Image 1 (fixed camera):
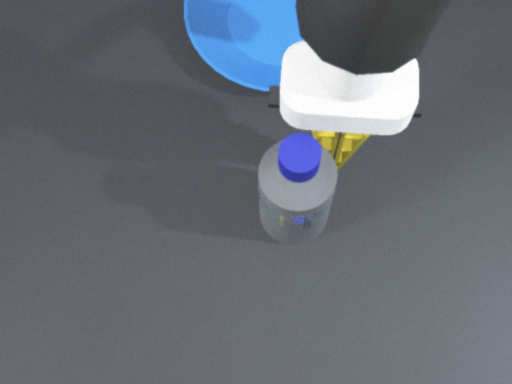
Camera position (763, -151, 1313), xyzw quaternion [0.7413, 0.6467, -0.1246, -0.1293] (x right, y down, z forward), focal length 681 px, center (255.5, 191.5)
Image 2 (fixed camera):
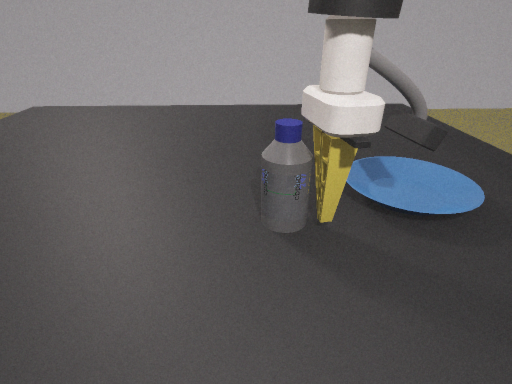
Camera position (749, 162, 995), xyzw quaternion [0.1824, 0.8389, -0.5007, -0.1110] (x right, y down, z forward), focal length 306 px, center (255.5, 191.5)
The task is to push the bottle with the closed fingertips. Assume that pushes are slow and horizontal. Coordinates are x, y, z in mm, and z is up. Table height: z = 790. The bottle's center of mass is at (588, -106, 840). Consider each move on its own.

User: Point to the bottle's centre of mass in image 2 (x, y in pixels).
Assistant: (285, 182)

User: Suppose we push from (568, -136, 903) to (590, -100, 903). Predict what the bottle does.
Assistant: It starts to tip over.

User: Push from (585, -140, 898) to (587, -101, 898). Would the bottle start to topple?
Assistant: Yes.
